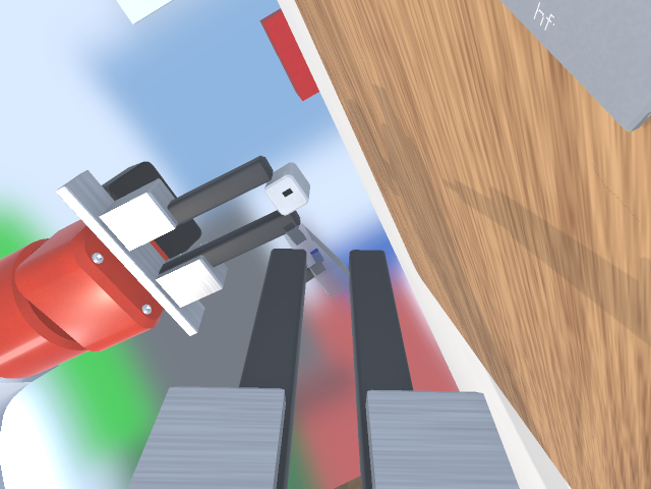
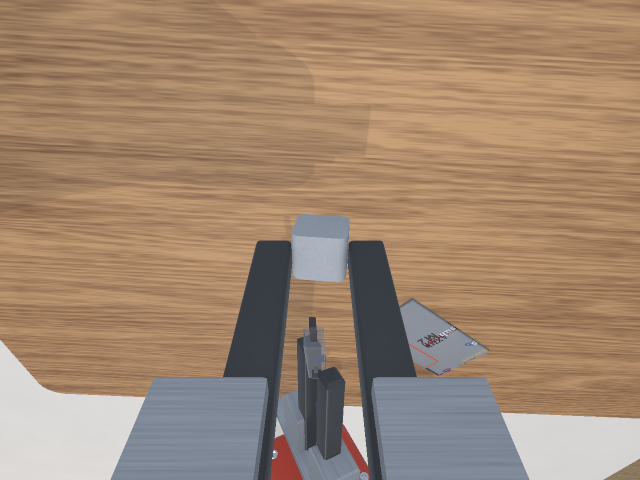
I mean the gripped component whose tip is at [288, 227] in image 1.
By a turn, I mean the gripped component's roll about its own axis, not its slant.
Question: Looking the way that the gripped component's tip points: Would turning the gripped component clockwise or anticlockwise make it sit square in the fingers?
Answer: Clockwise
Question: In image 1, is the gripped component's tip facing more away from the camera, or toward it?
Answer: Away
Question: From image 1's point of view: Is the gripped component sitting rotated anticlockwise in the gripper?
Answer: Yes
